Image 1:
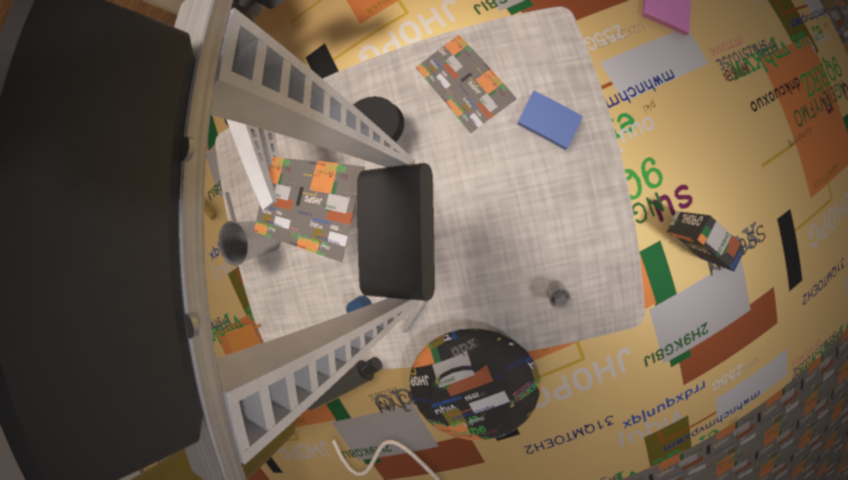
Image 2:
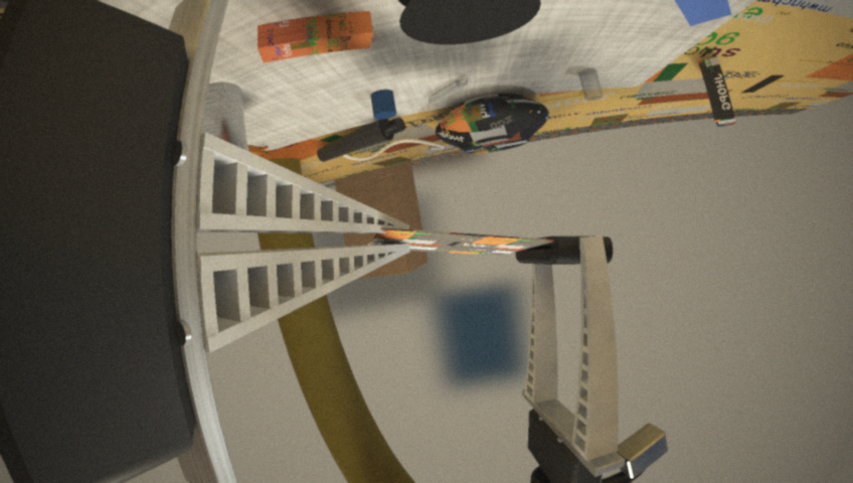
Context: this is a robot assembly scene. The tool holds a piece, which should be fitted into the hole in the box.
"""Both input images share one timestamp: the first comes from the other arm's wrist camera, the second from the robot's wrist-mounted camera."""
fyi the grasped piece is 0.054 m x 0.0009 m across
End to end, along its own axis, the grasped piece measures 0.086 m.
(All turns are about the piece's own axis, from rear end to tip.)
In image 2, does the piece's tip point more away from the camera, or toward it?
Away
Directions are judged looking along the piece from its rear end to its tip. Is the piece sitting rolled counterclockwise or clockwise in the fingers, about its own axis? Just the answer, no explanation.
Counterclockwise
